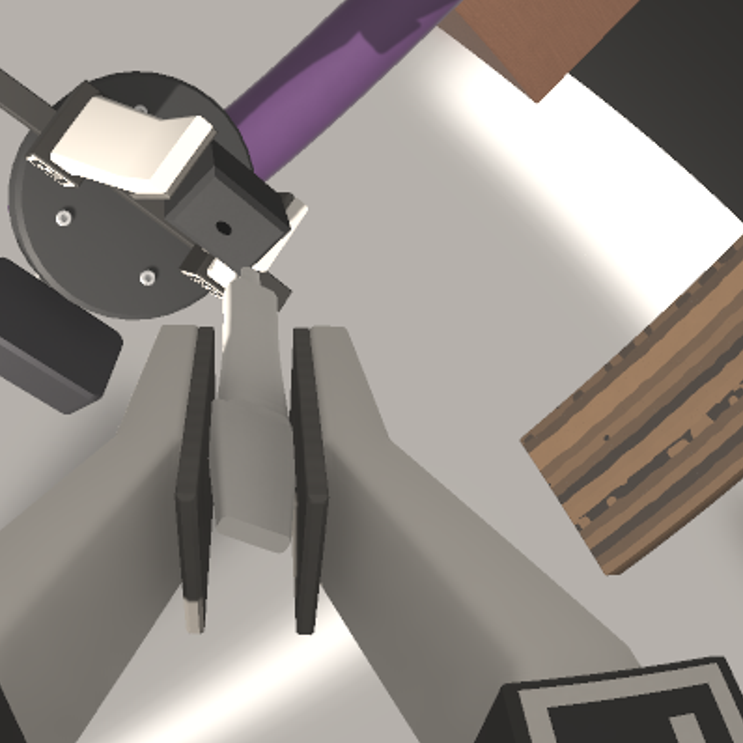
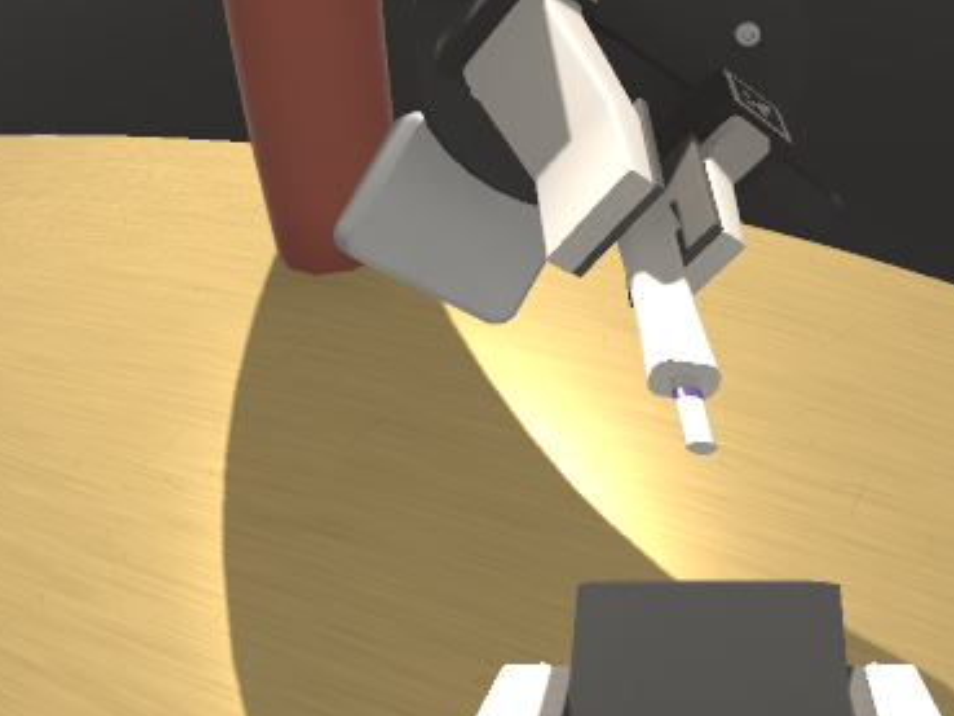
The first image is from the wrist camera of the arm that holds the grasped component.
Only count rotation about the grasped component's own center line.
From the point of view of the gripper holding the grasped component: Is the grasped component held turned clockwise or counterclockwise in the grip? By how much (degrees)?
clockwise, 24 deg

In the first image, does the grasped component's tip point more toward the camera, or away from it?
away
